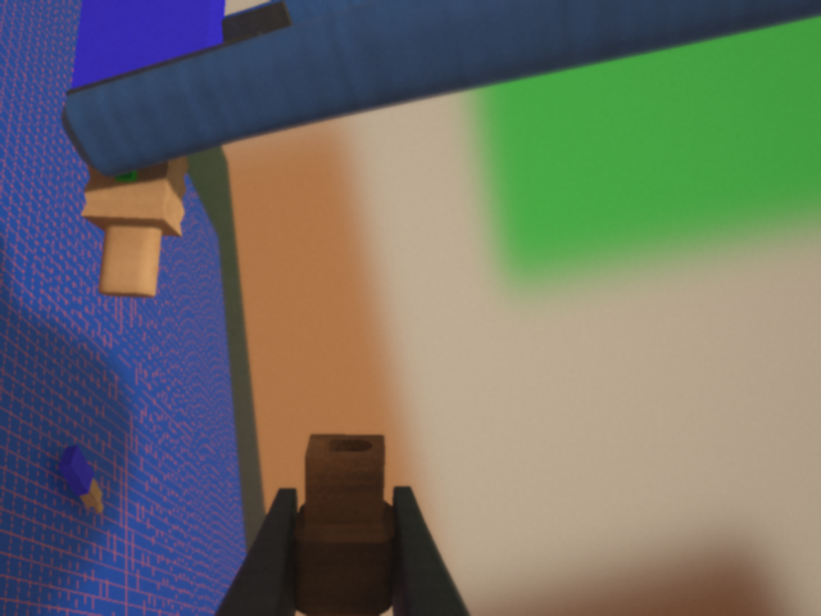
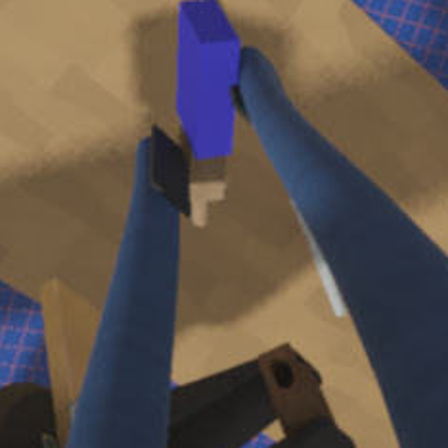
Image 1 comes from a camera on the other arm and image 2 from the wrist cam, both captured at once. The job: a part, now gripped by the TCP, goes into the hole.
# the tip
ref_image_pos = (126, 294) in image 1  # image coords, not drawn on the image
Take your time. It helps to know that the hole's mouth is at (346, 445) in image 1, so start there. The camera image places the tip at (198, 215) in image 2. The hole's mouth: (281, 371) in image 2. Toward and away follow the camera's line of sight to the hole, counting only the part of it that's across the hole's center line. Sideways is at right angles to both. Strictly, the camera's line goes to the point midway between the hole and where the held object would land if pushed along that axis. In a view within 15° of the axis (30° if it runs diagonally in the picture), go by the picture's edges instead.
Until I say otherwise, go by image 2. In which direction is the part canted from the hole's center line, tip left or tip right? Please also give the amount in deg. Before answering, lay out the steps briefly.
Tip at (198, 215)
30 mm back along its center line: (204, 103)
If it were straight, that would be at (145, 120)
The difference has a component of 58.6 px right
At about 5.09 px/mm, that's 58.6 / 5.09 = 11.5 mm
Its rear end leans asin(11.5 / 30) = 23° that way, so its tip points left
So: 23 degrees left
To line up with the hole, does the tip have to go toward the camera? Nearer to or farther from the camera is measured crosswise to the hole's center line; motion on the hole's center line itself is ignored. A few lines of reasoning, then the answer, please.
Image 2: tip at (198, 215), hole at (281, 371)
Image 1: tip at (126, 294), hole at (346, 445)
Let g be the gap along the axis, d the offset away from image 2's camera, and s the offset to the right in image 2
s ≈ 0.6 mm
In image 2 it looks 34.1 mm out along the axis: 0.52 g + 0.86 d = 34.1
In image 1 it looks 18.3 mm out along the axis: 0.9 g - 0.03 d + 0.42 s = 18.3
Solving: g = 21.0 mm, d = 27.0 mm
So: yes
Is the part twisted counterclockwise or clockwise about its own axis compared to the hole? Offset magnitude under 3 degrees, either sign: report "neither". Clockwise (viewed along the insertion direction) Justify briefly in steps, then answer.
Across its tip, its midline runs from (190, 216) to (206, 214)
Matched to the hole, that would run from (190, 216) to (206, 214)
So it's rolled about 0°
So: neither
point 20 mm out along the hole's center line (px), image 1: (348, 302)
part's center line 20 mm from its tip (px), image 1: (142, 142)
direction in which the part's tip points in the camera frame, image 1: [-0.03, 0.98, -0.18]
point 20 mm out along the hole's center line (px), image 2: (251, 316)
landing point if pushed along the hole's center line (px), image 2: (229, 271)
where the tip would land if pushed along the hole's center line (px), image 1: (136, 451)
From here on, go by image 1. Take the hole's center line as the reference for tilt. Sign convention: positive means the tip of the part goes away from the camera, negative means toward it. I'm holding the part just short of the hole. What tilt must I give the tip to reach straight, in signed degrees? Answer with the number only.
22
